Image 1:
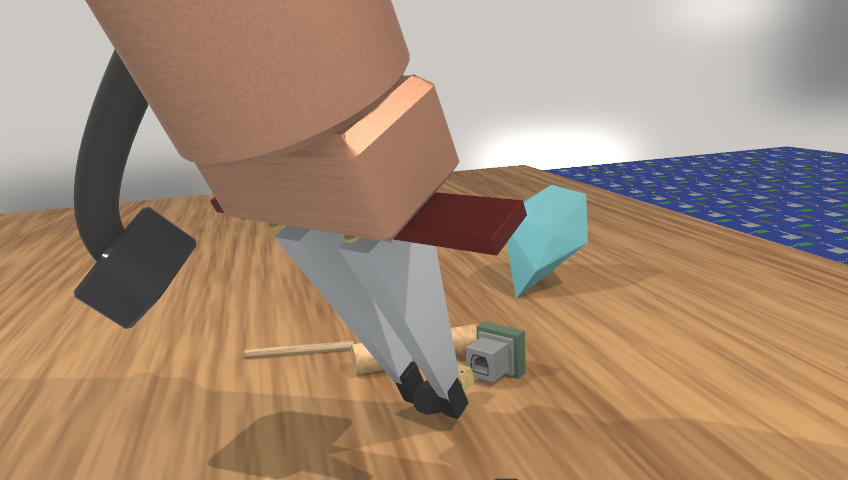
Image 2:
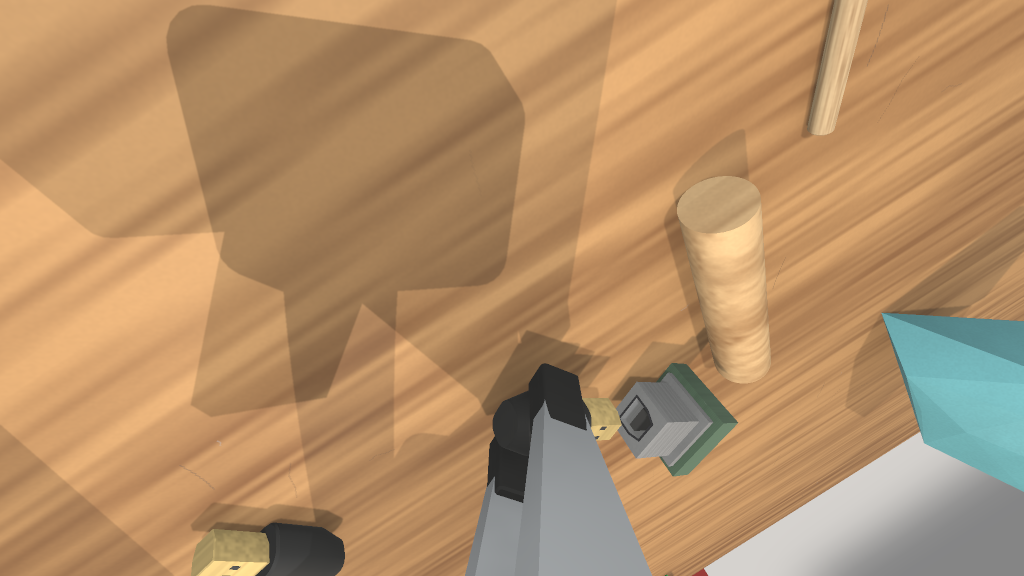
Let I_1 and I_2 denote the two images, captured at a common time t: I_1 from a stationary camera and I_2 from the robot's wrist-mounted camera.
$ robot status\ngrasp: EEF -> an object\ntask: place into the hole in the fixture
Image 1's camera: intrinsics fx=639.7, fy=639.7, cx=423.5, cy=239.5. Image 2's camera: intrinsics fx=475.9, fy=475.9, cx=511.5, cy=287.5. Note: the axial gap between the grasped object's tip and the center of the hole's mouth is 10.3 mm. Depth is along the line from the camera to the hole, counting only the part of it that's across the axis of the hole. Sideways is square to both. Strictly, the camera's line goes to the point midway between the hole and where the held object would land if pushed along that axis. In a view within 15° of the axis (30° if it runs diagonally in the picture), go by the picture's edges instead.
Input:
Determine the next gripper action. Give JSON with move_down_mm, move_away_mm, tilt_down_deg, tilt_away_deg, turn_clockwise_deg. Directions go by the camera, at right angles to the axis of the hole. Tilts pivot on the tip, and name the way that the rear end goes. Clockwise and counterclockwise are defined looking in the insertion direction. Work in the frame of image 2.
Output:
{"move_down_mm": 0.1, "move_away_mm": 0.1, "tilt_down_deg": 0, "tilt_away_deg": 0, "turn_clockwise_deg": 0}
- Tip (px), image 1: (466, 373)
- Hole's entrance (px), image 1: (479, 364)
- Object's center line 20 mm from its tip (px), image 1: (438, 392)
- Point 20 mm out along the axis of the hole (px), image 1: (453, 382)
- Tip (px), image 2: (608, 420)
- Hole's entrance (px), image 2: (636, 419)
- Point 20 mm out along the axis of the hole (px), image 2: (579, 421)
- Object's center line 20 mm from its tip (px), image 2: (545, 422)
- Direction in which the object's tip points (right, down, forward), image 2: [0.82, 0.13, 0.56]
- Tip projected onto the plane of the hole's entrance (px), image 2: (636, 419)
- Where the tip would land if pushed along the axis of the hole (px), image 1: (479, 364)
